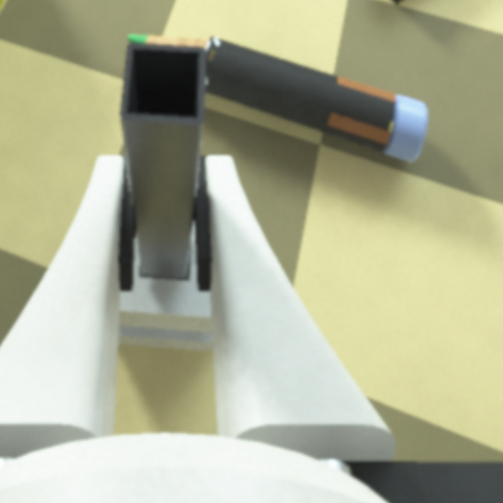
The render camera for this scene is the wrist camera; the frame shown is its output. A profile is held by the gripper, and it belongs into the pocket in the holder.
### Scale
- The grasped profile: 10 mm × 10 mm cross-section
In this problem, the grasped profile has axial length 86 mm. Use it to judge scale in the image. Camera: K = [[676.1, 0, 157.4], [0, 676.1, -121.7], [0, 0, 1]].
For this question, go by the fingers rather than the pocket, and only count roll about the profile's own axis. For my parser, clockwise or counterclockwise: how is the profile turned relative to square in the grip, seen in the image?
clockwise
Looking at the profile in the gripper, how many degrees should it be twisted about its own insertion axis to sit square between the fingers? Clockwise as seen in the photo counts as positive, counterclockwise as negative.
-4°
